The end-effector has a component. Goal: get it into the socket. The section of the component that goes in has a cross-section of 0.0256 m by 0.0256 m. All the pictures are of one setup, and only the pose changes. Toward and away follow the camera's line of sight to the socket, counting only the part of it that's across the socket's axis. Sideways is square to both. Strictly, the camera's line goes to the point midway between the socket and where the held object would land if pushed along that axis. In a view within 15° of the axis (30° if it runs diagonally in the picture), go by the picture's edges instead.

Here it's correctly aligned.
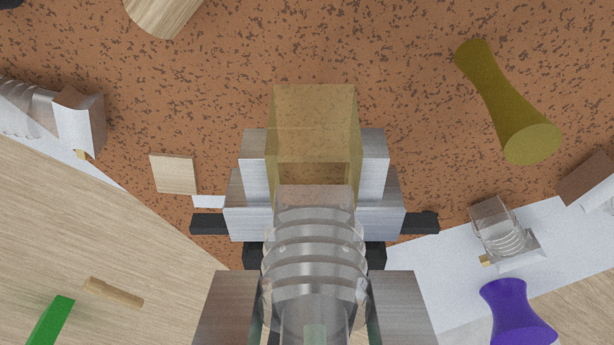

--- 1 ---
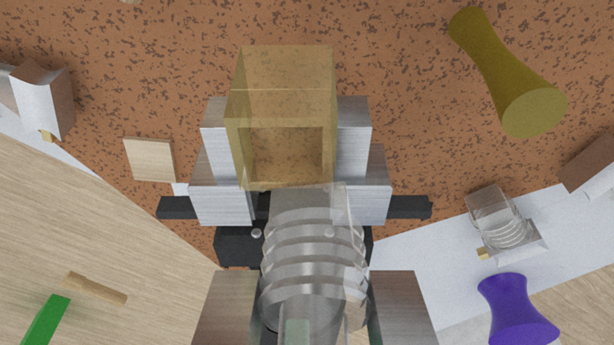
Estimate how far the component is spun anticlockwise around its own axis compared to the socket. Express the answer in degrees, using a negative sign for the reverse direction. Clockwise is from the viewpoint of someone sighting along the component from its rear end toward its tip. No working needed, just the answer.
9

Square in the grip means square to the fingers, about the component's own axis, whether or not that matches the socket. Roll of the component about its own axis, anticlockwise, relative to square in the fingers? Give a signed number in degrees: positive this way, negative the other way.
9

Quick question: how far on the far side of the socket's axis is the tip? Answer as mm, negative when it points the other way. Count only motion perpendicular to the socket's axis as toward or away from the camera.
20.0

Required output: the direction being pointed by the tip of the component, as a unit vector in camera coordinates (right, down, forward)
[0.01, -0.74, 0.67]

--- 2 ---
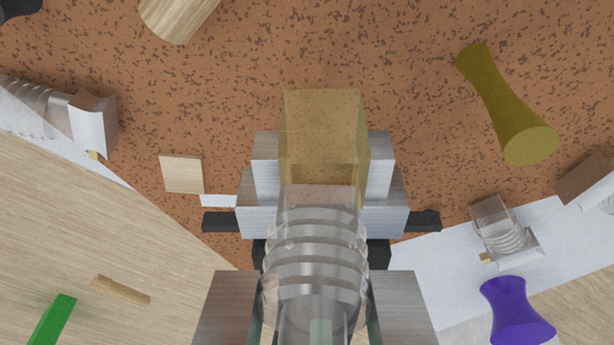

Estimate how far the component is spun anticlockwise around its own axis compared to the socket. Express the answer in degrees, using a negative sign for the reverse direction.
0

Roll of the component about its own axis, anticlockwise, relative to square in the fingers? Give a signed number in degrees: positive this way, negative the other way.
0

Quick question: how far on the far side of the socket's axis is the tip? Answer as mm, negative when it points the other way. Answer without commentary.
-6.4

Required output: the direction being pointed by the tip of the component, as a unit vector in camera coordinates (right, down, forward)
[0.05, -0.74, 0.67]

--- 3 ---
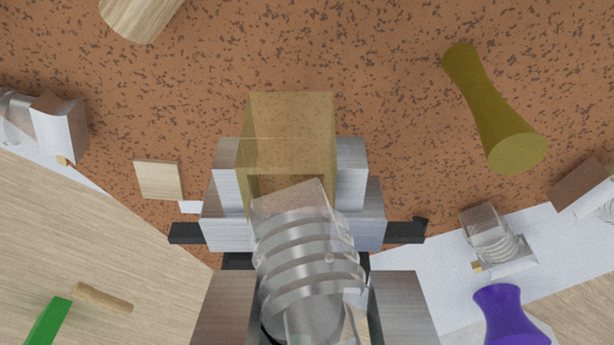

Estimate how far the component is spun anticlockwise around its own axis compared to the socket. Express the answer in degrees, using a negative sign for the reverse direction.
15

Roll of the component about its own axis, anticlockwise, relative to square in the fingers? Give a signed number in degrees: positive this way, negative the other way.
15

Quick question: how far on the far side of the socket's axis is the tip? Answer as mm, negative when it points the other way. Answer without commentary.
0.8

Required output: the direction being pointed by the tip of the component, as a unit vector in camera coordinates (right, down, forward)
[-0.21, -0.72, 0.66]

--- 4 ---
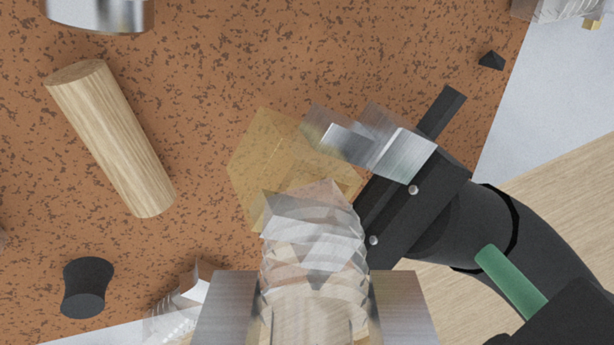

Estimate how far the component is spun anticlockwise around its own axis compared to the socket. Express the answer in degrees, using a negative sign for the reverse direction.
-28

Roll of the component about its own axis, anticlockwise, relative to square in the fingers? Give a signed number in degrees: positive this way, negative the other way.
26

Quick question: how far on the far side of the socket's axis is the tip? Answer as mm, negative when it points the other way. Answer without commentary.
-6.4

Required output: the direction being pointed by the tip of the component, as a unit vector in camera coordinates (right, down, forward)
[0.01, -0.74, 0.67]

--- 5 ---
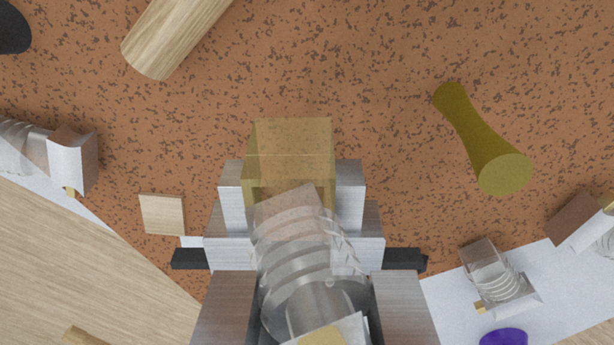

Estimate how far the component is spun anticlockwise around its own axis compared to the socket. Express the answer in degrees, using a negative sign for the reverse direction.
14

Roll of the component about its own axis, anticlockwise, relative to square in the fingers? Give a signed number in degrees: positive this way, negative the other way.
14

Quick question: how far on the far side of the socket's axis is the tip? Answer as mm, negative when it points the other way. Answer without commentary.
-2.8

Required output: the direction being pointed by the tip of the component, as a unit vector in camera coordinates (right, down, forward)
[-0.27, -0.60, 0.75]

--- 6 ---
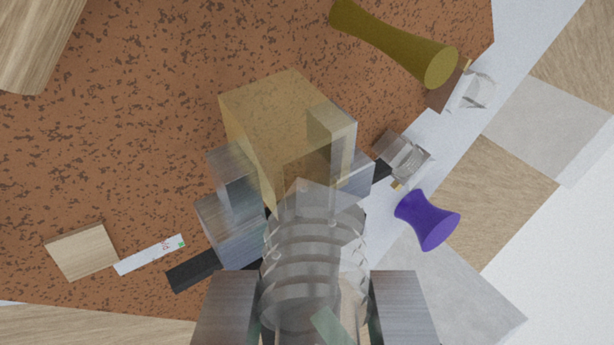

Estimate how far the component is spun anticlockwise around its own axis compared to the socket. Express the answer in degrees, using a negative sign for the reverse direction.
-27

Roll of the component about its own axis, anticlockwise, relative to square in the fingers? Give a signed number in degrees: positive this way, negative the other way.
-27

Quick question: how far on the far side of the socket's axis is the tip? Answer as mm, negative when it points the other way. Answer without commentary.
1.3

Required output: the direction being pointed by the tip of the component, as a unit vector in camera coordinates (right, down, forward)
[0.01, -0.74, 0.67]
